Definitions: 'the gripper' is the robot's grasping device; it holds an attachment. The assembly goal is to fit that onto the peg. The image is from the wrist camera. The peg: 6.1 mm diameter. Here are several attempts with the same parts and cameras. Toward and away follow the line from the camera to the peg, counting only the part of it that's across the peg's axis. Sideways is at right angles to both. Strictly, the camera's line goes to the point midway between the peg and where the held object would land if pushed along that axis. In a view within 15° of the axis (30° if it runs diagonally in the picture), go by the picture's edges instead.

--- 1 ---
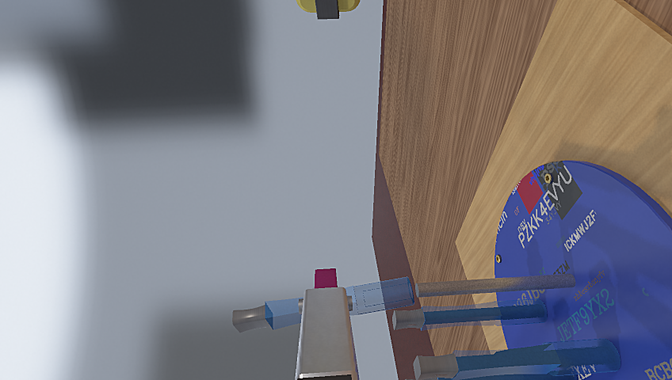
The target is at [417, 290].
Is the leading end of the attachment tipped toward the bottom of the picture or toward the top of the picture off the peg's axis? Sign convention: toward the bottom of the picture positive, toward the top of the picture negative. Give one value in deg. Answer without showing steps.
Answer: -6

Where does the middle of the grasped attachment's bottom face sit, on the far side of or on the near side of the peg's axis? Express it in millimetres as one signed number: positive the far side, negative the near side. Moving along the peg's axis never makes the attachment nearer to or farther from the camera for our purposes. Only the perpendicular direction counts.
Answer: -3.3
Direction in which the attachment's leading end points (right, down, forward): [0.98, -0.18, 0.00]

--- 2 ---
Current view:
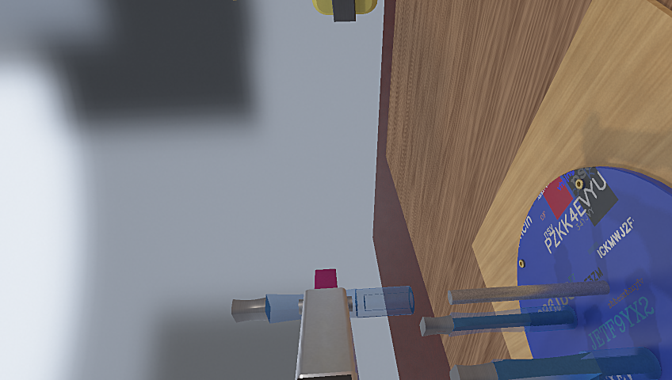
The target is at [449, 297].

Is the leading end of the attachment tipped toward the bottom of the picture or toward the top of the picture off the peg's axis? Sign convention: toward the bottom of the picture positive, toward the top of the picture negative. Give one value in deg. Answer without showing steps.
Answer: 0

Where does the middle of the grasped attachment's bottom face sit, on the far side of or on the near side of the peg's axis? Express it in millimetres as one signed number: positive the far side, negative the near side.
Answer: 0.0
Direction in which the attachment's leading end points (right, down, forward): [1.00, -0.05, 0.04]

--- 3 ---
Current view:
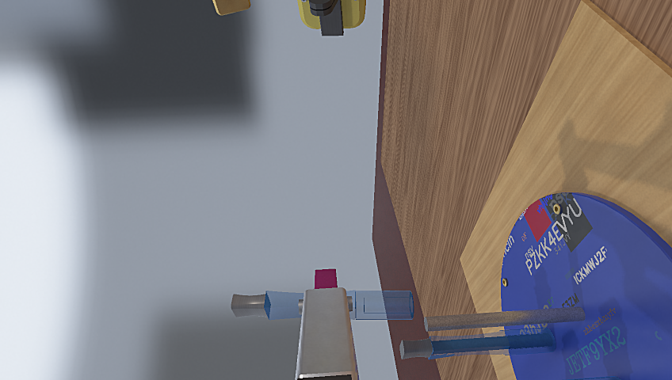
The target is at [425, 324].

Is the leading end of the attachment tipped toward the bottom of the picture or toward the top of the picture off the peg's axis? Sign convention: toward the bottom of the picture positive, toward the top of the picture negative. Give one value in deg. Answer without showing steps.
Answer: 3

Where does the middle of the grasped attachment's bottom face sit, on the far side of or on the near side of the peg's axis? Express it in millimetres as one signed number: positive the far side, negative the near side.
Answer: -5.9
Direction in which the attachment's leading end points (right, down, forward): [1.00, -0.01, -0.01]

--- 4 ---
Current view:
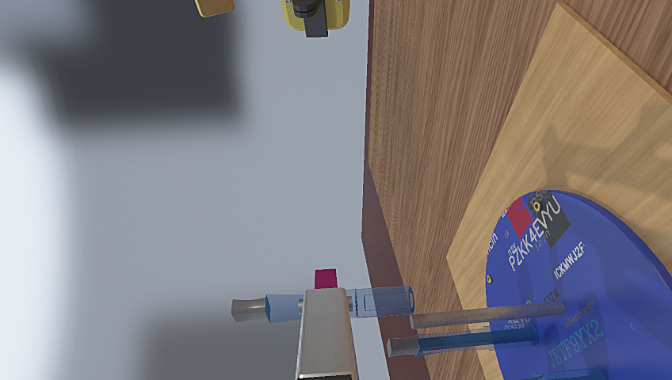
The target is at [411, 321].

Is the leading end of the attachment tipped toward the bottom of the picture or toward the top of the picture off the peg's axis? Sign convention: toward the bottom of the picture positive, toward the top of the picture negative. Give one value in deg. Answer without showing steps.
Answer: 1

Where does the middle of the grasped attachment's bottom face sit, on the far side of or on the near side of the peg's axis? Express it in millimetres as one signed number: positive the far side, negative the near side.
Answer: -7.1
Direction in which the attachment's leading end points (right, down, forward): [1.00, -0.05, 0.04]

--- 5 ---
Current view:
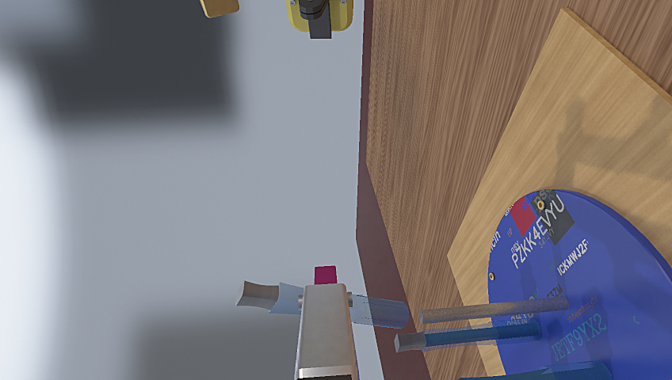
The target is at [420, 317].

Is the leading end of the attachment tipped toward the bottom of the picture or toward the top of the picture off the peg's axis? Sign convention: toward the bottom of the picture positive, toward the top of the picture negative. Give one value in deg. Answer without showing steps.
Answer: 10

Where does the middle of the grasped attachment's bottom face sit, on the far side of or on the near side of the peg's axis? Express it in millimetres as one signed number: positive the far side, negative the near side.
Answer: 4.4
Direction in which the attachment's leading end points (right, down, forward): [0.90, 0.24, 0.36]

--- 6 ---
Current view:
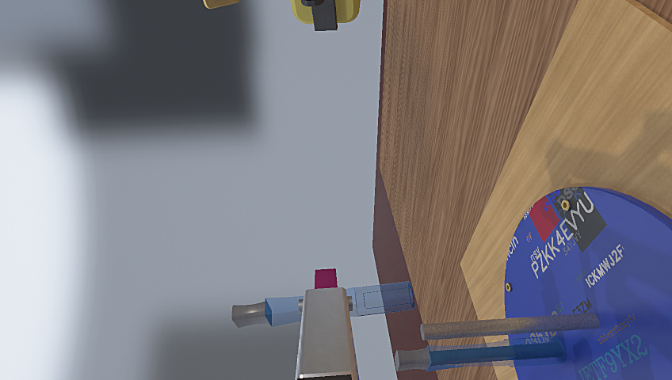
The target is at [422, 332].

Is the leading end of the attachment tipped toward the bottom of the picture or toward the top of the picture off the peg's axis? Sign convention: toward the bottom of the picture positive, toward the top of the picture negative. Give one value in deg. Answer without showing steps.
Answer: -3

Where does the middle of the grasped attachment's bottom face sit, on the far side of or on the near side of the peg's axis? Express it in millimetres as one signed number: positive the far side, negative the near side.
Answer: 9.8
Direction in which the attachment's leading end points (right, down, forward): [0.99, -0.12, 0.01]

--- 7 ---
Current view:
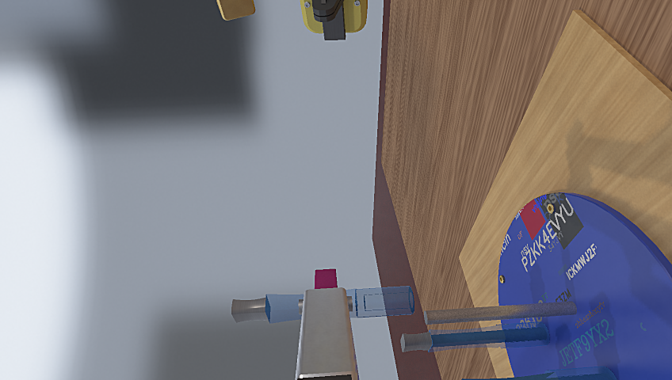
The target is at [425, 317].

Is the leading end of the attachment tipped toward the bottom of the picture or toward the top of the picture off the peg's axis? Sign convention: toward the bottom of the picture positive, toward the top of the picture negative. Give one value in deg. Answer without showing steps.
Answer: 0

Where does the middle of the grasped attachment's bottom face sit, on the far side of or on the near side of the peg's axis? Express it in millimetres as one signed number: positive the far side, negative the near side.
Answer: -12.9
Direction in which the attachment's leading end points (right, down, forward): [1.00, -0.05, 0.04]

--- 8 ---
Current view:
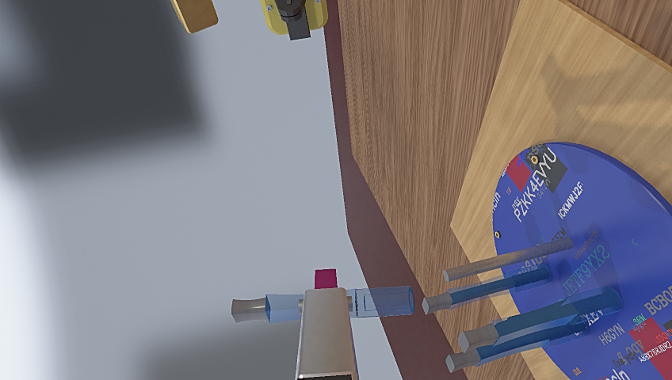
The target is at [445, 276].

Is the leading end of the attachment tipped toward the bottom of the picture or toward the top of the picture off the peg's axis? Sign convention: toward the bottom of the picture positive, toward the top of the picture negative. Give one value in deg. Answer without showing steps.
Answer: 11

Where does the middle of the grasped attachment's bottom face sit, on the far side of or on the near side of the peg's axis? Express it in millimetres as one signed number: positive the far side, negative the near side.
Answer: -21.1
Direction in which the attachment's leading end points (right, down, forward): [1.00, -0.05, 0.04]
